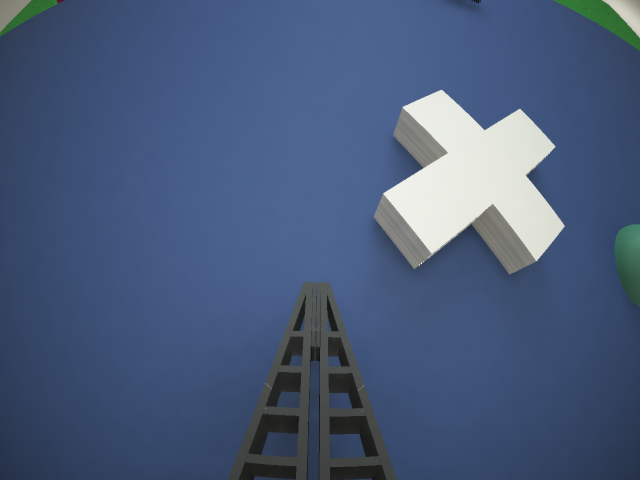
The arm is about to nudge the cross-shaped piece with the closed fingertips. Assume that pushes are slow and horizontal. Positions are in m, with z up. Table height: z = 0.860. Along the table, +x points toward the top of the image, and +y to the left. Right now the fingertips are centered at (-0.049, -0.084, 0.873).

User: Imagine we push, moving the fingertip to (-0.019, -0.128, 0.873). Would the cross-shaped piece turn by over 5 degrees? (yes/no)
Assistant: no

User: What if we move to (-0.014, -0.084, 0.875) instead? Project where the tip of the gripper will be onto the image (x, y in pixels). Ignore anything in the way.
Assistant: (316, 199)
